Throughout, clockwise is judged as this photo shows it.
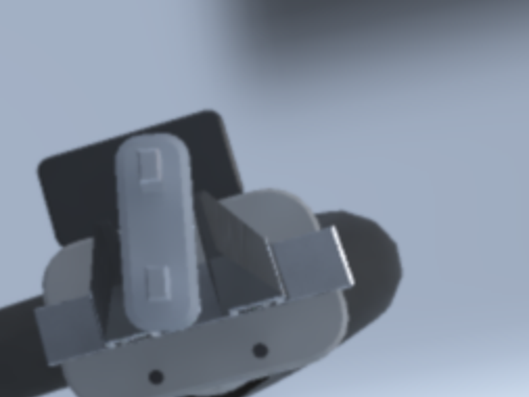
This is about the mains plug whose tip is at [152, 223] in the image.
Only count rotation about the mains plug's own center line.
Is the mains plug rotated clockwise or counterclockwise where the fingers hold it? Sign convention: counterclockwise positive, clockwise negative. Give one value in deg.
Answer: -13
